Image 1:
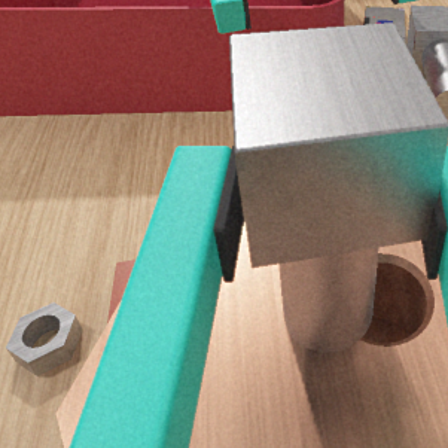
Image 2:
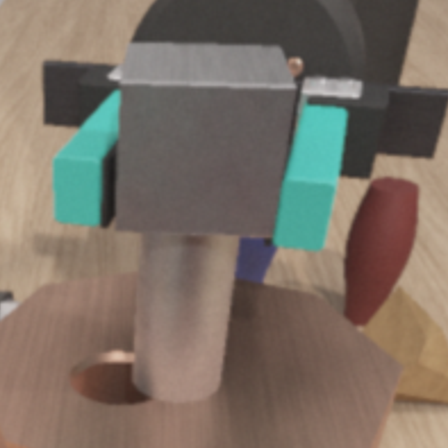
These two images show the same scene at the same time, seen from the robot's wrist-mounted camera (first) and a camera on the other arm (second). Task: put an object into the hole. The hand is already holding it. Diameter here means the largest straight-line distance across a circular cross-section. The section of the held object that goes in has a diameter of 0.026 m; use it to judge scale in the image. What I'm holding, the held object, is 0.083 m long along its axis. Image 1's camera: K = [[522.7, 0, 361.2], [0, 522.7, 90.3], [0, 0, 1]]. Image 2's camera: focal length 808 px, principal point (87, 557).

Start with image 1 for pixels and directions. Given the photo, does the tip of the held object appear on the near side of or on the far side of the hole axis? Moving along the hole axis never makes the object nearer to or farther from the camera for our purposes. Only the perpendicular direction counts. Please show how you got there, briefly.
Image 1: tip at (328, 308), hole at (383, 296)
Image 2: tip at (176, 378), hole at (119, 377)
Let g be the gap along the axis, d the offset away from image 1's camera, and s the offset to the right in image 1
s ≈ -16.1 mm
In image 1 it looks -5.4 mm out along the axis: 0.54 g + 0.84 d + 0.08 s = -5.4
In image 2 it looks 0.2 mm out along the axis: 0.86 g - 0.49 d + 0.15 s = 0.2
Solving: g = 0.2 mm, d = -5.0 mm
So: near side

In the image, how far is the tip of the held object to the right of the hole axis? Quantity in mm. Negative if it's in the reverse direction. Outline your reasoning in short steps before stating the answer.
Tip at (328, 308), hole at (383, 296)
Gap along the axis ≈ 0.2 mm
Pushed straight in, it lands at (328, 308)
Its miss has a component of 54.5 px left
Scale that way ≈ 3.39 px/mm
Offset = 54.5 / 3.39 = 16.1 mm
So: -16.1

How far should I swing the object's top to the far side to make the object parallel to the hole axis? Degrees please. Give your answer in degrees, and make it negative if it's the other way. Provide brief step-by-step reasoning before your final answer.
If it were straight, the object would be seen about 31° from end-on
It's seen about 31° from end-on
Its top leans 31 - 31 = 0°
So: 0
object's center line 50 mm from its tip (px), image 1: (328, 189)
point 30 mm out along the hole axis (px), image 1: (390, 231)
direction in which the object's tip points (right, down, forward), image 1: [-0.04, 0.80, 0.59]
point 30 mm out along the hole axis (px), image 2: (123, 281)
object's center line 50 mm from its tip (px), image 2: (192, 208)
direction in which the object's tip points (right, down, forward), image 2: [-0.01, 0.73, 0.69]
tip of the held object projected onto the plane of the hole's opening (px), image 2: (176, 379)
